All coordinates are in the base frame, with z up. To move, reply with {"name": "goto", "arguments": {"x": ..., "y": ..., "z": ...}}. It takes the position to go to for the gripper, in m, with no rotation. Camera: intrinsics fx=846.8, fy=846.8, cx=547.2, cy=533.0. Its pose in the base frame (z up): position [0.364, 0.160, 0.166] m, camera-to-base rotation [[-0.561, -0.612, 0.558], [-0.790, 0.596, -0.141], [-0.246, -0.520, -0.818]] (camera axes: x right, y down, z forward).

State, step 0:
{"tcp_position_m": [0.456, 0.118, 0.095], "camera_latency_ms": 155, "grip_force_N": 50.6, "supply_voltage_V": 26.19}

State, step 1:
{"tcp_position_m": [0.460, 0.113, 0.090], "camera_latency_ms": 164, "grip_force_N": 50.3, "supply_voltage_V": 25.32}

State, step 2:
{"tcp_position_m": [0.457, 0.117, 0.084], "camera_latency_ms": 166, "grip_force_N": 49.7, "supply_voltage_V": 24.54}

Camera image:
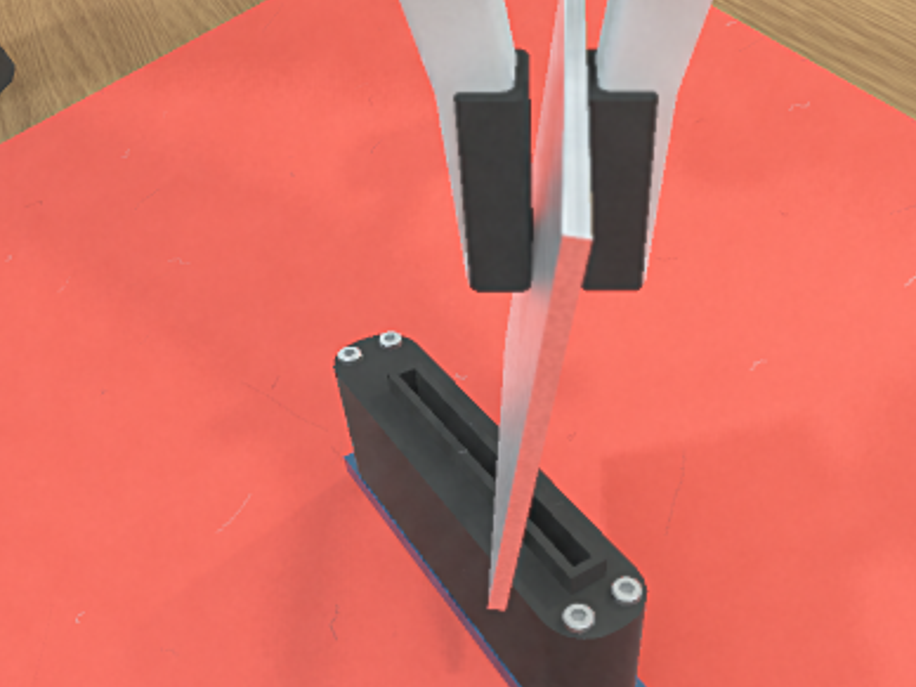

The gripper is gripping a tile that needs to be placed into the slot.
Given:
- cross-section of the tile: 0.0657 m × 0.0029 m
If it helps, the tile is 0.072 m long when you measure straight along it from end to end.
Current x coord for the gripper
0.457 m
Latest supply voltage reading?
24.54 V
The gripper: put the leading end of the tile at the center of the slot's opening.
{"name": "goto", "arguments": {"x": 0.465, "y": 0.118, "z": 0.079}}
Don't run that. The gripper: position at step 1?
[0.460, 0.113, 0.090]
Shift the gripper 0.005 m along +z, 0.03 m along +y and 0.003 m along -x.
{"name": "goto", "arguments": {"x": 0.454, "y": 0.147, "z": 0.089}}
